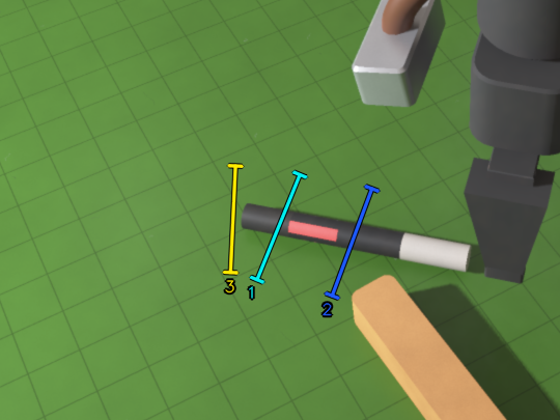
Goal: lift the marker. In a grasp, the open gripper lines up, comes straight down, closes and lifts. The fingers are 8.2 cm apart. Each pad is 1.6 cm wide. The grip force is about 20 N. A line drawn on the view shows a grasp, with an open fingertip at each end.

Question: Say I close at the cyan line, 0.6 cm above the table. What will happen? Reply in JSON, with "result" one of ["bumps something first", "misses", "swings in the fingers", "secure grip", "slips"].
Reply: {"result": "secure grip"}
